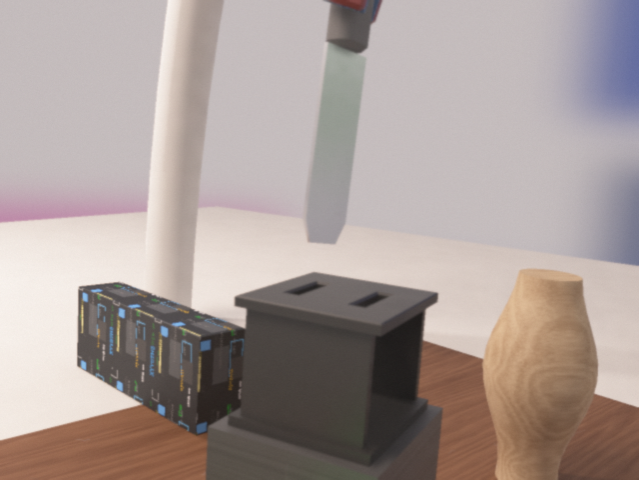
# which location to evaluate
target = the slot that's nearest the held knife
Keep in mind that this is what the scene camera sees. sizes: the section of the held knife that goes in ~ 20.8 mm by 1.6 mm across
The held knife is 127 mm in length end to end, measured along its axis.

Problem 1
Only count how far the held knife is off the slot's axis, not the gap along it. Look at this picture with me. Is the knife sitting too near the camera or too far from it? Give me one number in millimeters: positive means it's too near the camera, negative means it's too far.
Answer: -2.5 mm
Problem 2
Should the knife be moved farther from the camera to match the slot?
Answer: No
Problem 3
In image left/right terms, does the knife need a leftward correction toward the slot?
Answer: Yes
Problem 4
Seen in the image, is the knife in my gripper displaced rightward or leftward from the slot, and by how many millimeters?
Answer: Rightward, 3.6 mm
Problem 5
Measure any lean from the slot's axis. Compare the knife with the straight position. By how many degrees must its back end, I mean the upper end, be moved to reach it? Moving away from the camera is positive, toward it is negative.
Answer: -6.2°
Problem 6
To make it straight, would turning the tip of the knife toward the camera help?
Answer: No
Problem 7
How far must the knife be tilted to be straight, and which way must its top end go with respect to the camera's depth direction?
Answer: 6.2 degrees, top end toward the camera
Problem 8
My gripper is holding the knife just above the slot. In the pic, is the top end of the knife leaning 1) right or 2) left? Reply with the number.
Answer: 1
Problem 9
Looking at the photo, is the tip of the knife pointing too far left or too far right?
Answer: It's pointing too far left.
